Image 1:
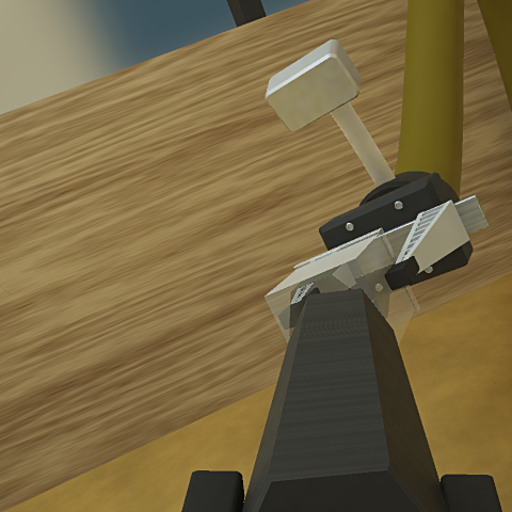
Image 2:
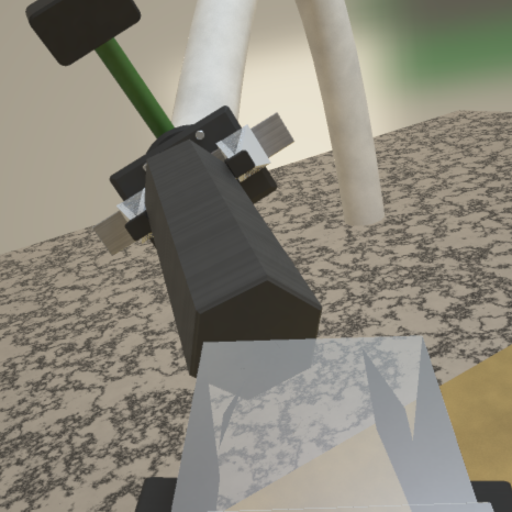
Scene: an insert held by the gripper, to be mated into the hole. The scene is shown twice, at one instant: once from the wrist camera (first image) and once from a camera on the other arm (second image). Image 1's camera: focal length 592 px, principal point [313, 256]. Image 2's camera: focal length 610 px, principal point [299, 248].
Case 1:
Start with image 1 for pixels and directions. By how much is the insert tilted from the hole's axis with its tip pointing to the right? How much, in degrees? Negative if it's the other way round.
-15.6
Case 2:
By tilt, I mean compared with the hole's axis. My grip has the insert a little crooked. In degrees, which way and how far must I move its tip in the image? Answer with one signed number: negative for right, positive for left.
-15.6°
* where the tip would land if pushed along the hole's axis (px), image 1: [358, 310]
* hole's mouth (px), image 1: [329, 320]
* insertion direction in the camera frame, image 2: [0.02, 0.48, -0.88]
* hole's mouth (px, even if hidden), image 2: [314, 411]
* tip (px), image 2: [257, 342]
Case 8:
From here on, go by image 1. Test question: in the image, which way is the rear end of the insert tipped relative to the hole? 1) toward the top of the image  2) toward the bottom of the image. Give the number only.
1
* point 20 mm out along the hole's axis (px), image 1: [314, 338]
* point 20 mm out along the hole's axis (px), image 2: [310, 356]
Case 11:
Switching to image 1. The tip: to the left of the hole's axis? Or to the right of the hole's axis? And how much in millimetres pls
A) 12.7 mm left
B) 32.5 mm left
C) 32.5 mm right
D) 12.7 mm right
D
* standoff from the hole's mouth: 27.1 mm
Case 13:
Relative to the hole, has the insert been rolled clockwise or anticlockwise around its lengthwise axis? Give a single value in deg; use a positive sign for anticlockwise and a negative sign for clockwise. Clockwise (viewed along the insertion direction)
-18.9
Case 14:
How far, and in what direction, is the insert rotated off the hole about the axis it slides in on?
18.9 degrees clockwise
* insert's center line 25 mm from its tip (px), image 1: [340, 357]
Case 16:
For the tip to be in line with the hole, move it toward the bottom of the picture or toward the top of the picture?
down
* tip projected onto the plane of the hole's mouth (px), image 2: [253, 414]
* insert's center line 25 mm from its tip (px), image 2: [237, 296]
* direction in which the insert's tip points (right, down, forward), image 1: [0.04, -0.17, 0.98]
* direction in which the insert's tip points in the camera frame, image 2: [0.31, 0.43, -0.85]
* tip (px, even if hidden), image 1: [340, 335]
